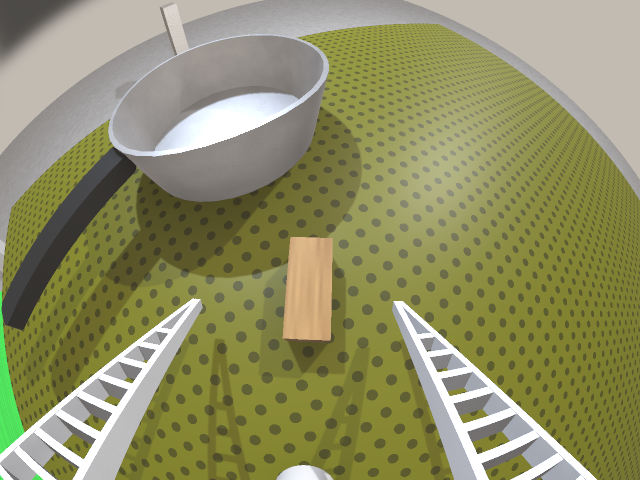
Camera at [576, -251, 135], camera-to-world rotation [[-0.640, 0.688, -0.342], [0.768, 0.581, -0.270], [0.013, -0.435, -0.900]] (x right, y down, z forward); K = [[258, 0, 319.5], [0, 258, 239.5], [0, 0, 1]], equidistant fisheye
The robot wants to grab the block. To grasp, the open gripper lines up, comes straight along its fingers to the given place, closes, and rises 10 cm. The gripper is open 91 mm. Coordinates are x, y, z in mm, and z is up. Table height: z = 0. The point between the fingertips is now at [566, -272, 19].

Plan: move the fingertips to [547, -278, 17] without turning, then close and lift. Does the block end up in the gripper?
Yes.
